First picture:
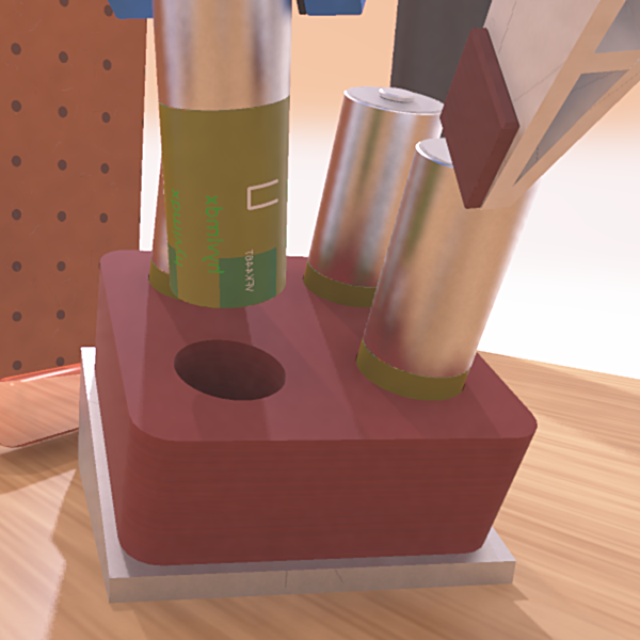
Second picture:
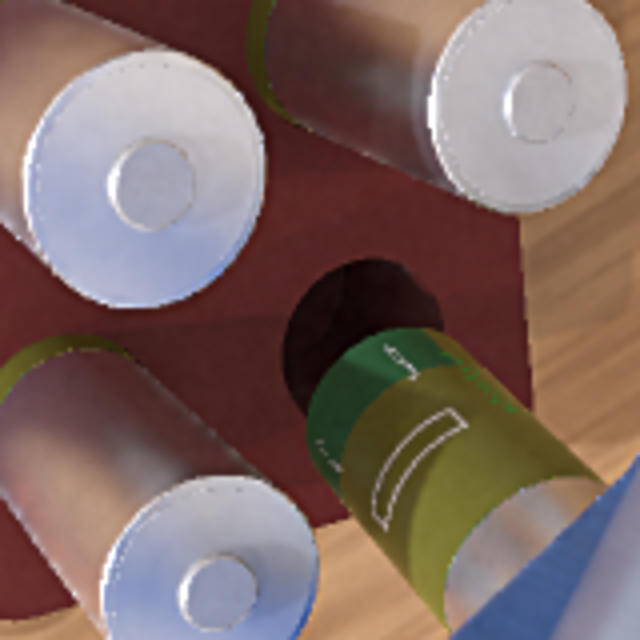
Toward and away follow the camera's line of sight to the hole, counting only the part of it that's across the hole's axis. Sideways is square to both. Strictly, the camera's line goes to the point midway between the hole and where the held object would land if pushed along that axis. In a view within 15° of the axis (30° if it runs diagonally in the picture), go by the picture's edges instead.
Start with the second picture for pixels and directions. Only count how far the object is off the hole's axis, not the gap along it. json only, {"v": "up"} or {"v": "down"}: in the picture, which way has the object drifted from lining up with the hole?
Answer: {"v": "down"}
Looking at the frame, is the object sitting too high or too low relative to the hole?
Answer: Too low
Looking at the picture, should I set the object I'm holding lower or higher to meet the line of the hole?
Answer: higher
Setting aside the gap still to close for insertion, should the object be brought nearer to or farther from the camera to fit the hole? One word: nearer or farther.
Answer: farther
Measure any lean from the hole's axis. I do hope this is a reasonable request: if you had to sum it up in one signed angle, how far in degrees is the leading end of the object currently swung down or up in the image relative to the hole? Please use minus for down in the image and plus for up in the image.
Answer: +9°
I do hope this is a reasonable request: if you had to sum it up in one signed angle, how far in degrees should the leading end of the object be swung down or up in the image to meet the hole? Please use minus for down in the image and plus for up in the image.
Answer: -9°
